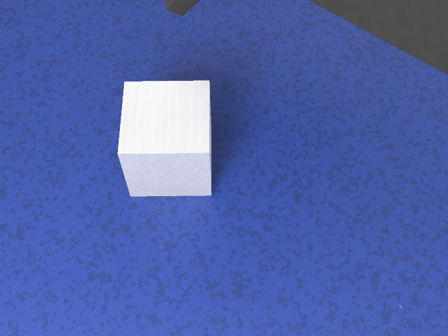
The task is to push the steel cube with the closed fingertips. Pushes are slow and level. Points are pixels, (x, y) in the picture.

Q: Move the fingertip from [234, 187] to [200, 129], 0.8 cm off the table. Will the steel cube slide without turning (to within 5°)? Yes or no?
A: No
